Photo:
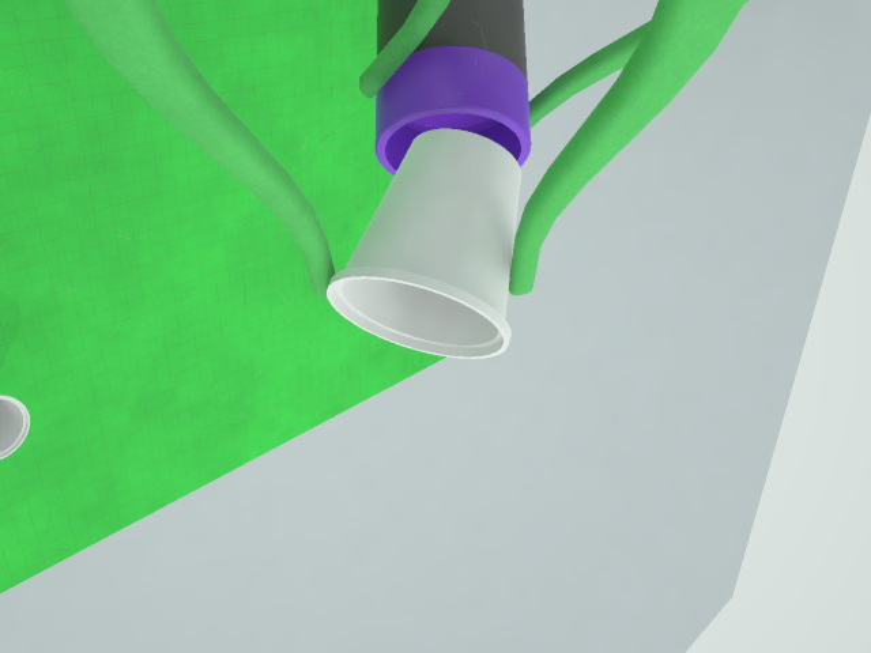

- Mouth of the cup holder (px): [453, 152]
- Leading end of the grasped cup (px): [465, 163]
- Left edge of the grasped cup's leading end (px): [410, 151]
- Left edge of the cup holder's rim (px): [385, 154]
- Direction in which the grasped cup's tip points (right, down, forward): [0.27, -0.90, 0.33]
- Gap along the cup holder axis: 12.9 mm
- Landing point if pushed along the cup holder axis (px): [464, 112]
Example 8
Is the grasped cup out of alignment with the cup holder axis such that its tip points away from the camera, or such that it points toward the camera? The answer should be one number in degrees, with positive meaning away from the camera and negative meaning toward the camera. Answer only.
1
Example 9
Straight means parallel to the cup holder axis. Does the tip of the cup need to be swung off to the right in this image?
No.
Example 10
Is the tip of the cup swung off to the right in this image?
Yes.
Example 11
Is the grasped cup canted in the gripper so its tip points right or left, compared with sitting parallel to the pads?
Right
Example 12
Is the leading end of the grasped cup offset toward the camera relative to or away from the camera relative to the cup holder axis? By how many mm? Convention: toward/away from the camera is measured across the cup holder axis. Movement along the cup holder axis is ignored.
Toward, 16.4 mm
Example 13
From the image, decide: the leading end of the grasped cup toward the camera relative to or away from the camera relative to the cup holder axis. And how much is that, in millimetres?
Toward, 16.4 mm
